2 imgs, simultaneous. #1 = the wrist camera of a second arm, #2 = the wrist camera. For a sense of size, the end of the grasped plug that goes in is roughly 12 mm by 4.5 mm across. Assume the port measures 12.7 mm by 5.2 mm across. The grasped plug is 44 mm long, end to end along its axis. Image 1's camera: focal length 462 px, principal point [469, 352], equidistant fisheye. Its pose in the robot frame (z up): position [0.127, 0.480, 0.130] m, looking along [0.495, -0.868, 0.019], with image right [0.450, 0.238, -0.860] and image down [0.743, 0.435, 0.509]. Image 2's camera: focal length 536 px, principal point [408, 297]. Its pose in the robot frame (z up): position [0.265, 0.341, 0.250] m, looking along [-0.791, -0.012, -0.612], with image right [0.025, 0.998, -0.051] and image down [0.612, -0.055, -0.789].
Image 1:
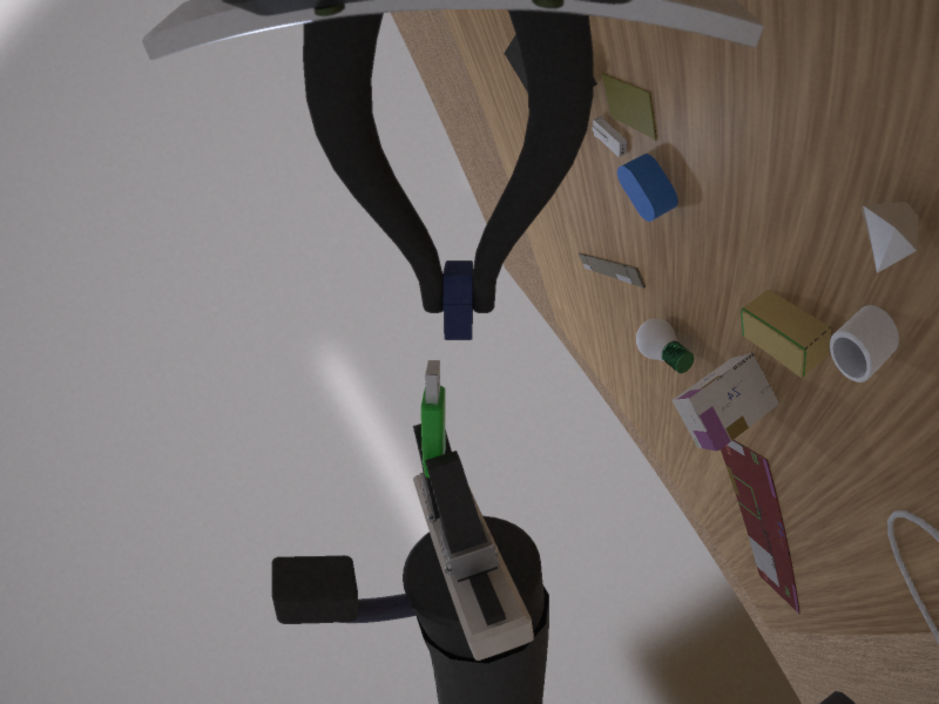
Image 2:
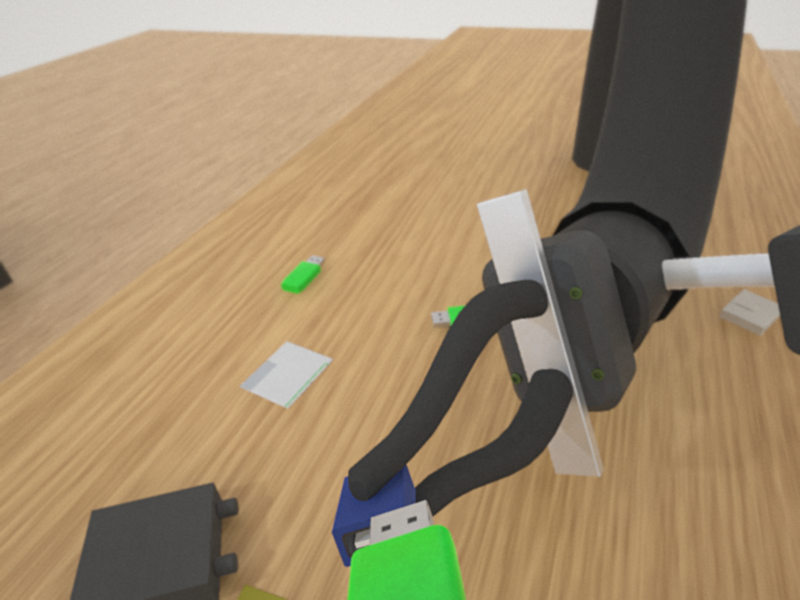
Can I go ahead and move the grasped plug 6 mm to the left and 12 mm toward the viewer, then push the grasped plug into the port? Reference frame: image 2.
No. That move goes the wrong way. Tilt the grasped plug's rear end 2° to the left and 2° away from the viewer, pivoting on its leading end. Shift the grasped plug 6 mm to the left and 12 mm away from the viewer. Then guide it straight in.

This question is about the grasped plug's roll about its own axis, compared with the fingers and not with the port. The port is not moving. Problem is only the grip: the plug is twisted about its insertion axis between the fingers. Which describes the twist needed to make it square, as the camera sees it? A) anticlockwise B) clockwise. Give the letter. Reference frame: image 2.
B

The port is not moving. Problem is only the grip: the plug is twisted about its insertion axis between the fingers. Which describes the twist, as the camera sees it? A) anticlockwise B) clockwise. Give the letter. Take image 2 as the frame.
A
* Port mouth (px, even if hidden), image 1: [459, 329]
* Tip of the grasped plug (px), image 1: [432, 367]
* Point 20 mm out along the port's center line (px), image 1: [459, 377]
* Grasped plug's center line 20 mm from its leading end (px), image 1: [433, 414]
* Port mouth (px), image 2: [374, 538]
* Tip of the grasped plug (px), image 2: [401, 518]
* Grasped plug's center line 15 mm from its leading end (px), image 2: [404, 564]
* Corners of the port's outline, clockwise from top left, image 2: [344, 536], [397, 521], [404, 540], [351, 556]
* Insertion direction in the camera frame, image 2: [0.00, -0.18, 0.98]
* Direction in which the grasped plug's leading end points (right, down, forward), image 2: [-0.04, -0.14, 0.99]
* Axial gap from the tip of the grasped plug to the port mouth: 10 mm
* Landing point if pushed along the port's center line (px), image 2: [402, 491]
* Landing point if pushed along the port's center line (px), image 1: [431, 341]

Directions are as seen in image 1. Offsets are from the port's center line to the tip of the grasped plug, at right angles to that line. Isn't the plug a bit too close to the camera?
Yes

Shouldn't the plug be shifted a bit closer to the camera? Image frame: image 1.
No
